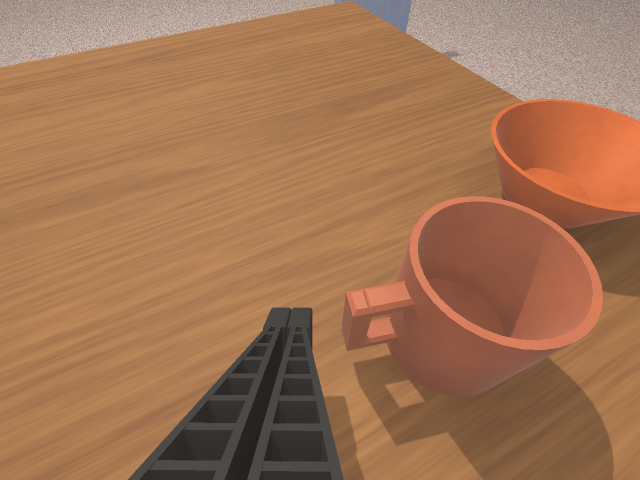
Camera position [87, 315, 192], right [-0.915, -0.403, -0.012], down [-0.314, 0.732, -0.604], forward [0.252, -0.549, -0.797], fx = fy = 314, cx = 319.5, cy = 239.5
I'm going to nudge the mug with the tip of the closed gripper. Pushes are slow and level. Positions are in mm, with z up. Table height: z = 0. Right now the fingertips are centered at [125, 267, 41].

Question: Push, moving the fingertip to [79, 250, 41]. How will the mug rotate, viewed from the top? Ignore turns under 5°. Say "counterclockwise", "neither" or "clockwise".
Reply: counterclockwise

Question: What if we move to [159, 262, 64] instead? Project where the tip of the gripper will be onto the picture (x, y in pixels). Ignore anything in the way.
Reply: [228, 272]

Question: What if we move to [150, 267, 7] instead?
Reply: [260, 333]

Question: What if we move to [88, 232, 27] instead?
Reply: [381, 307]

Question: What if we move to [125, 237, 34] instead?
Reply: [316, 285]
